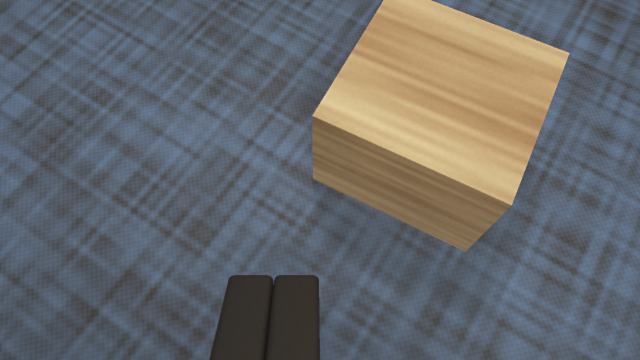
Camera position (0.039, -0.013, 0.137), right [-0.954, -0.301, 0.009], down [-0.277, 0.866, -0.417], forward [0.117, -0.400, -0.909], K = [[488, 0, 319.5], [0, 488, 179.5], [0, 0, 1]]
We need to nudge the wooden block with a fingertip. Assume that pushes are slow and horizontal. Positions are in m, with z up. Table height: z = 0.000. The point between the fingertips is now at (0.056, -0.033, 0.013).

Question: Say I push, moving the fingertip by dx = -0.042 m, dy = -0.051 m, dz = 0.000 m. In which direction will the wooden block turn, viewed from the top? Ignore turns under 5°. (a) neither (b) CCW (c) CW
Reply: b
